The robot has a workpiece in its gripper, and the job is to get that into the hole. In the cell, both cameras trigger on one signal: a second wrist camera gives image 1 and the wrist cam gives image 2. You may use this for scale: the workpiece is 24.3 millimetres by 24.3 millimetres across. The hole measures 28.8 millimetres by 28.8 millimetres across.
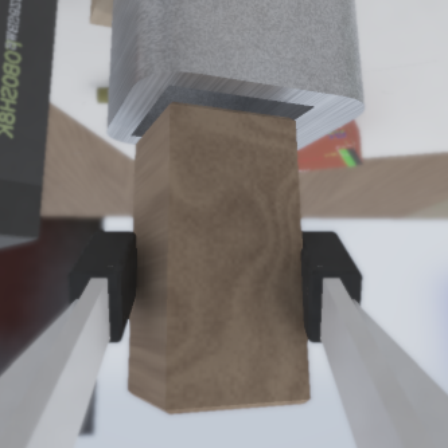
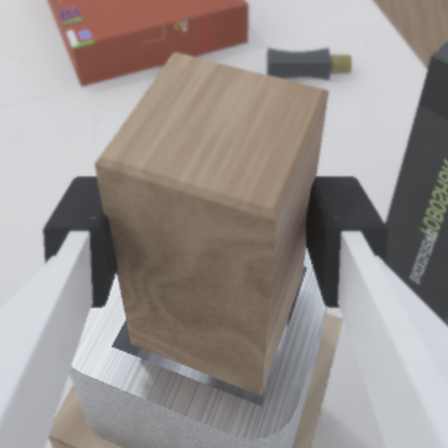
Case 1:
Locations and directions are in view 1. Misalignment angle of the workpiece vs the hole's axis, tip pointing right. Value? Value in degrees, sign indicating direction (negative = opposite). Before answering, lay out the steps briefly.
Tip at (210, 129)
30 mm back along its center line: (211, 285)
If it were straight, that would be at (211, 285)
The difference has a component of 0.0 px right
At about 5.5 px/mm, that's 0.0 / 5.5 = 0.0 mm
Its rear end leans asin(0.0 / 30) = 0° that way
So: 0
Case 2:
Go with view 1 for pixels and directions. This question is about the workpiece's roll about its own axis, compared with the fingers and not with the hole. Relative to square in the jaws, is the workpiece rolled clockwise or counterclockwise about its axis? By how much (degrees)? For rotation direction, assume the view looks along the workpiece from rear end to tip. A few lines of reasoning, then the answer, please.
Across its tip, its midline runs from (155, 122) to (262, 135)
Square in the fingers, that would run from (153, 130) to (268, 129)
So it's rolled about 22° clockwise
So: Clockwise, 22°
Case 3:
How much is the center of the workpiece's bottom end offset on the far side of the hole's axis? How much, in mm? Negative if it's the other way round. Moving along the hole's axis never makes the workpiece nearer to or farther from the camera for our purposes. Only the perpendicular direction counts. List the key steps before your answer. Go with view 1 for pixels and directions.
View 1: tip at (210, 129), hole at (216, 122)
View 2: tip at (220, 310), hole at (214, 305)
Let g be the gap along the axis, d the offset away from view 1's camera, and s the offset to the right in view 1
s ≈ -1.2 mm
In view 1 it looks 1.4 mm out along the axis: 0.94 g + 0.34 d = 1.4
In view 2 it looks -1.0 mm out along the axis: 0.49 g + 0.87 d + 0.02 s = -1.0
Solving: g = 2.4 mm, d = -2.5 mm
So: -2.5
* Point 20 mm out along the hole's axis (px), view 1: (217, 219)
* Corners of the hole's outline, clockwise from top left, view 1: (168, 85), (315, 106), (250, 149), (130, 135)
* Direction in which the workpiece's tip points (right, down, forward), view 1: [-0.01, -0.96, 0.28]
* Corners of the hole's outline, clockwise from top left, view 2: (176, 224), (307, 267), (262, 406), (111, 346)
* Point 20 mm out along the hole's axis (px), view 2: (212, 243)
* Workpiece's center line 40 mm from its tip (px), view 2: (218, 166)
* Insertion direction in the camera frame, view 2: [0.01, 0.75, 0.66]
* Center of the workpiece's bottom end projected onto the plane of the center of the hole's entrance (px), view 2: (220, 317)
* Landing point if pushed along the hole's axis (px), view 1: (210, 117)
